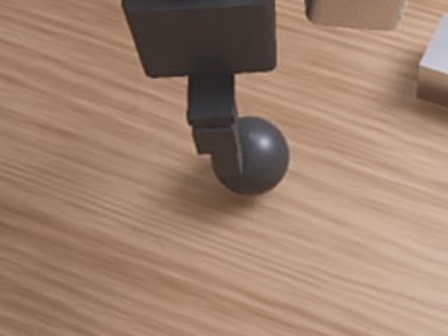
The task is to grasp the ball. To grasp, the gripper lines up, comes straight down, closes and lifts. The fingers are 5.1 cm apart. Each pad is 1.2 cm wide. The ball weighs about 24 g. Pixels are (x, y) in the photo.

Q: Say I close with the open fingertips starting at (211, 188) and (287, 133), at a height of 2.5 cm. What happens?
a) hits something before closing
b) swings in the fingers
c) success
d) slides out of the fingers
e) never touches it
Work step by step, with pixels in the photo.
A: Way in: clear.
The fingers overlap it by 1.7 cm from their tips.
Width at the pads: 4.0 cm
Once gripped, the pads press on it about 10° from head-on.
Weight: about 24 g
Center of mass: (250, 156), 0.5 cm horizontally from the middle of where it's gripped
The pads can hold that.
Answer: c
